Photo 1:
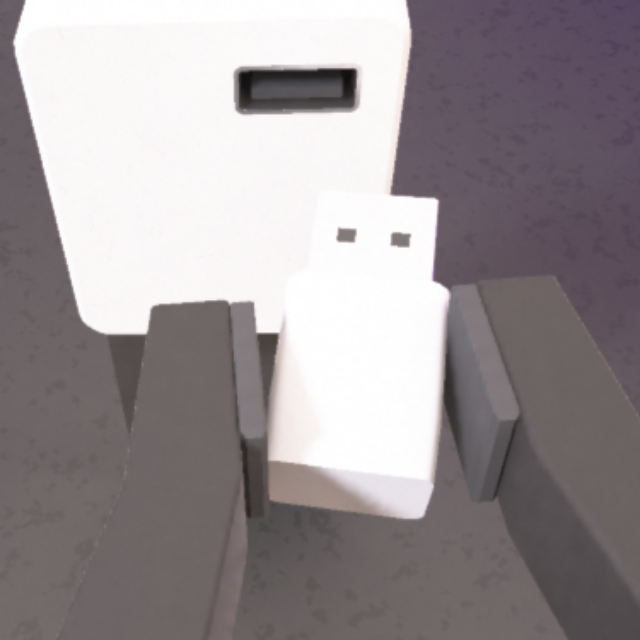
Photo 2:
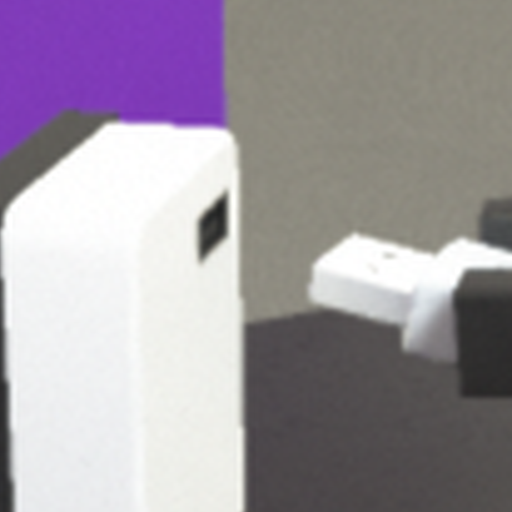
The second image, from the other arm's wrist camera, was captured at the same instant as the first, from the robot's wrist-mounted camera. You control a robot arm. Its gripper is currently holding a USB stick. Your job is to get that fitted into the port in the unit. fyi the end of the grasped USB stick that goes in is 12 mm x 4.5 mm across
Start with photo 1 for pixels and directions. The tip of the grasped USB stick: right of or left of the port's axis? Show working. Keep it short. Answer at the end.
Tip at (376, 207), port at (297, 89)
Gap along the axis ≈ 11.3 mm
Pushed straight in, it lands at (369, 139)
Its miss has a component of 68.4 px right
Scale that way ≈ 9.36 px/mm
Offset = 68.4 / 9.36 = 7.3 mm
Answer: right
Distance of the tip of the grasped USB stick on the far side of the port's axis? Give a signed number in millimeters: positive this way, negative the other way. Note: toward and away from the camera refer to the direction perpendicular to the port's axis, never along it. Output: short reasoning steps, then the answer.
Photo 1: tip at (376, 207), port at (297, 89)
Photo 2: tip at (331, 268), port at (213, 226)
Let g be the gap along the axis, d the offset away from photo 1's camera, and s the offset to the right in photo 1
s ≈ 7.3 mm
In photo 1 it looks 12.1 mm out along the axis: 0.56 g + 0.83 d - 0.05 s = 12.1
In photo 2 it looks 13.4 mm out along the axis: 0.97 g + 0.1 d + 0.24 s = 13.4
Solving: g = 11.2 mm, d = 7.4 mm
Answer: 7.4
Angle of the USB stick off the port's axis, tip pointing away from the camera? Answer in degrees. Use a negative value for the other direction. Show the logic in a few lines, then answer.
If it were straight, the USB stick would be seen about 41° from end-on
It's seen about 50° from end-on
Its tail end leans 50 - 41 = 9° away from the camera, so its tip points towards the camera
Answer: -9
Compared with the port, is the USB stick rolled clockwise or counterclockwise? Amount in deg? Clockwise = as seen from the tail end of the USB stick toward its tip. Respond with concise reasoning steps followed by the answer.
Across its tip, its midline runs from (318, 203) to (435, 212)
Matched to the port, that would run from (318, 202) to (435, 212)
So it's rolled about 1° counterclockwise
Answer: counterclockwise, 1°
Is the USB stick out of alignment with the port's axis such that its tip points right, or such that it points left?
right
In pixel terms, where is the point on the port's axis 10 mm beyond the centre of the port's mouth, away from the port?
(299, 149)
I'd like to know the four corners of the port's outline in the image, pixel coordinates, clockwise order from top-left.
(238, 70), (358, 67), (354, 108), (239, 110)
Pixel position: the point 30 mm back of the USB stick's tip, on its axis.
(346, 470)
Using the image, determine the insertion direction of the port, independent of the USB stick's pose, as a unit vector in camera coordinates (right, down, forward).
[0.04, -0.80, 0.59]
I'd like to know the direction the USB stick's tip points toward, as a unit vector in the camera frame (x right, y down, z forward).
[0.17, -0.88, 0.45]
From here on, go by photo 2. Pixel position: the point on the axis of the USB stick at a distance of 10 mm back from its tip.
(413, 290)
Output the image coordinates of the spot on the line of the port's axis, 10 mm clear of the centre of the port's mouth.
(301, 231)
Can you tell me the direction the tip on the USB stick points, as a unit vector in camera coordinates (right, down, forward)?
[-0.93, -0.27, 0.26]
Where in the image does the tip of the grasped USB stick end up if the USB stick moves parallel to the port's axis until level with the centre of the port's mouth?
(233, 262)
